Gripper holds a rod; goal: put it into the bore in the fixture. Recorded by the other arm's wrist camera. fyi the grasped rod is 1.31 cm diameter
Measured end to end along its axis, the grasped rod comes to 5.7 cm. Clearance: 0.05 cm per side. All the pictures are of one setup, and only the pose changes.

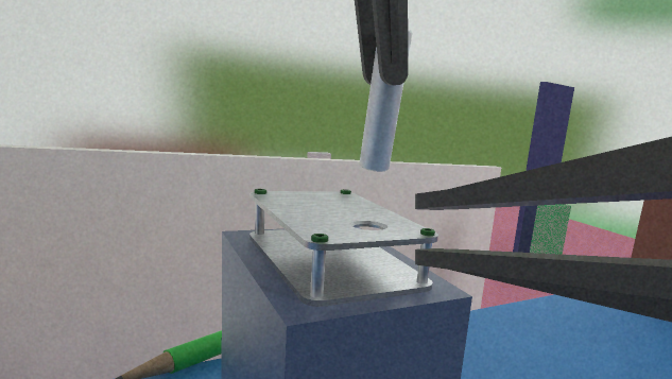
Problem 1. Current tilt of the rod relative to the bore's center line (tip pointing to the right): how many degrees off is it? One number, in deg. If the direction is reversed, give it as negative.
-4

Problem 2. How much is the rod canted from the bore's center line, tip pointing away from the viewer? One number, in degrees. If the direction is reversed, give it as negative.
11
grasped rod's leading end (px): (374, 167)
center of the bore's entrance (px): (368, 225)
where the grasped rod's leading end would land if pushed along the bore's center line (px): (369, 224)

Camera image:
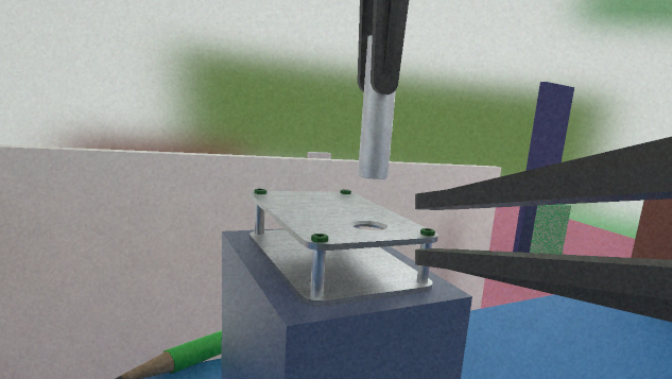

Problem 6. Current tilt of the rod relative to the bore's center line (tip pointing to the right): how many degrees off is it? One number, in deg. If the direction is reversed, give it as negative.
0

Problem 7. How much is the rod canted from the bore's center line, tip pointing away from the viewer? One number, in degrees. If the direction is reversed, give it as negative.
0
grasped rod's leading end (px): (372, 177)
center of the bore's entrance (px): (368, 225)
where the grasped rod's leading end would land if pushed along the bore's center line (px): (368, 225)

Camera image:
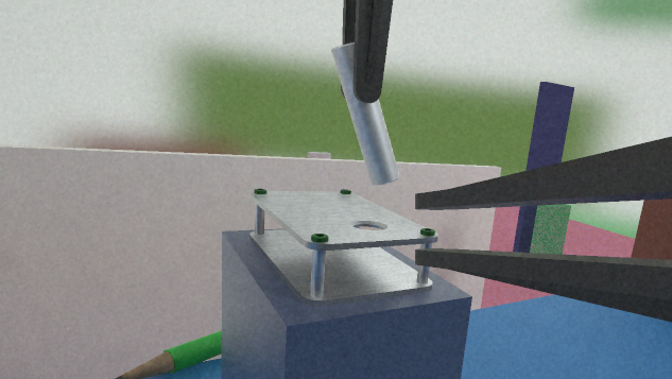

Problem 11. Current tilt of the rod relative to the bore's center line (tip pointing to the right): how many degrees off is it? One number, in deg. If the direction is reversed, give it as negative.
21

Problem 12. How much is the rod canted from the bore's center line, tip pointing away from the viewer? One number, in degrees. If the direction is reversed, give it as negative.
7
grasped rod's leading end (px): (385, 180)
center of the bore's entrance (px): (368, 225)
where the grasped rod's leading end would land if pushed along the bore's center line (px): (381, 225)

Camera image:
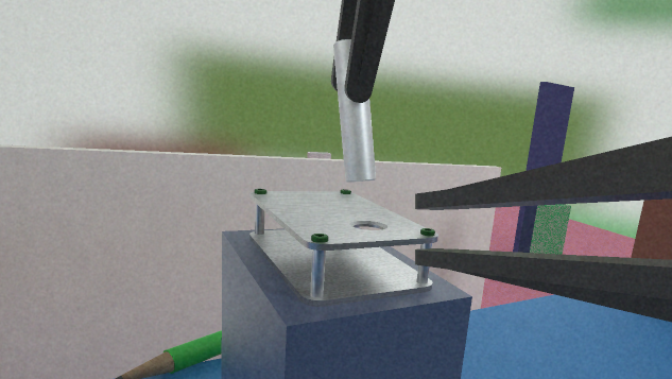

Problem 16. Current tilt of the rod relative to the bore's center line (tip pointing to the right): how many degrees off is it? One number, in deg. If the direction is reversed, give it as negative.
9

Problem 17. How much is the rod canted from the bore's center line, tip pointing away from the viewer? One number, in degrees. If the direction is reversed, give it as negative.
-8
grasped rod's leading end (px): (361, 181)
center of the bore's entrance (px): (368, 225)
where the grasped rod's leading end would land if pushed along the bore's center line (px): (357, 225)

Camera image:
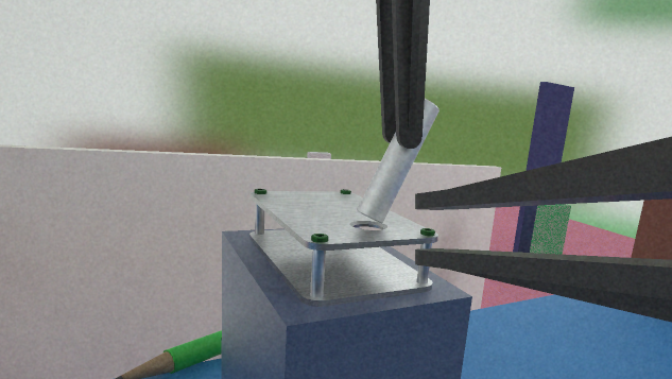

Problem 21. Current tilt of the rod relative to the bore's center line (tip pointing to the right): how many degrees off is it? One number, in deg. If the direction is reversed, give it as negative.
-22

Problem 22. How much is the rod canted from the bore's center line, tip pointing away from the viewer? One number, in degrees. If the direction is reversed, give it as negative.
-11
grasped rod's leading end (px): (369, 217)
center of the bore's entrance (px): (368, 225)
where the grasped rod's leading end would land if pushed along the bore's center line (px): (368, 225)

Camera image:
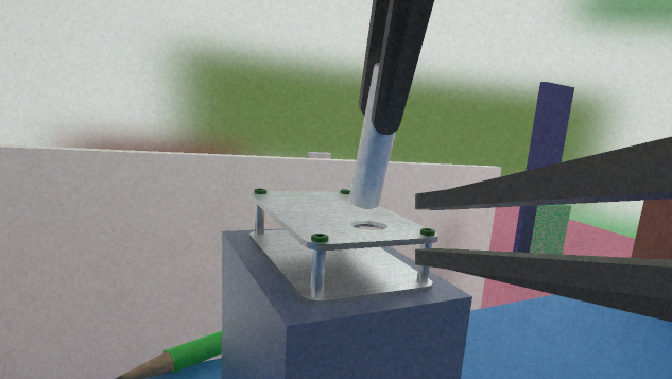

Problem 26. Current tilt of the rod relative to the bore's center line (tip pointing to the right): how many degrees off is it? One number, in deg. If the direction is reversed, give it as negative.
-7

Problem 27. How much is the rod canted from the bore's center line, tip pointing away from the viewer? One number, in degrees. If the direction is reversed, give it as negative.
17
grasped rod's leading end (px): (363, 202)
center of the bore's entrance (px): (368, 225)
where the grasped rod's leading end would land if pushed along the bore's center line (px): (361, 227)

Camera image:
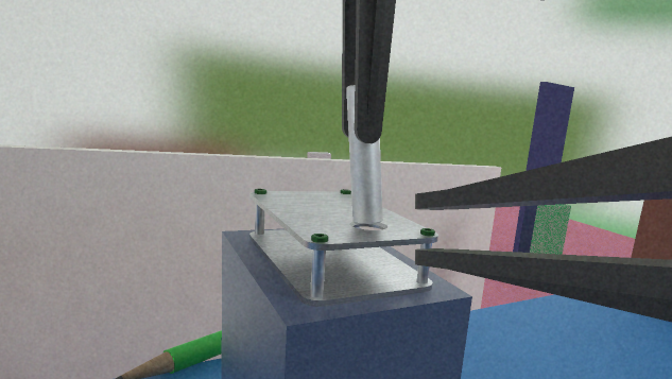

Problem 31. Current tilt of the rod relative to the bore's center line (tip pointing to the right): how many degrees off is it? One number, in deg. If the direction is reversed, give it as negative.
7

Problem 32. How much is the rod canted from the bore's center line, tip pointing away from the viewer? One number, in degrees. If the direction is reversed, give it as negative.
-5
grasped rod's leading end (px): (368, 221)
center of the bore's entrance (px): (368, 225)
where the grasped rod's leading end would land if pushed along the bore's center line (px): (367, 227)

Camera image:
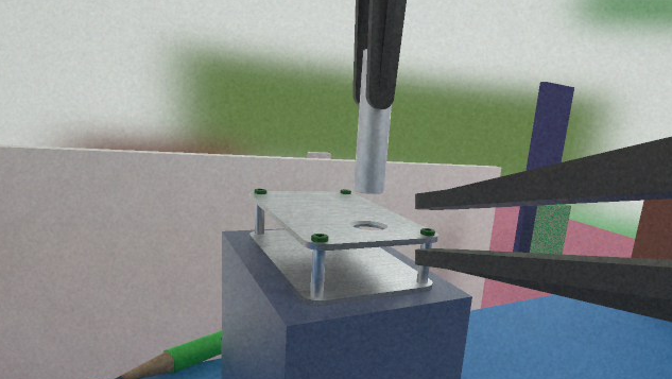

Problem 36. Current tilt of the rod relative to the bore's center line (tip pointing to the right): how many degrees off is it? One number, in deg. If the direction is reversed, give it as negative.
0

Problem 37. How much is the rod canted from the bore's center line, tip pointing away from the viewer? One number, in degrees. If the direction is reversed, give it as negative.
0
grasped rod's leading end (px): (368, 191)
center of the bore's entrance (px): (368, 225)
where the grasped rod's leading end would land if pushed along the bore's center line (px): (365, 227)
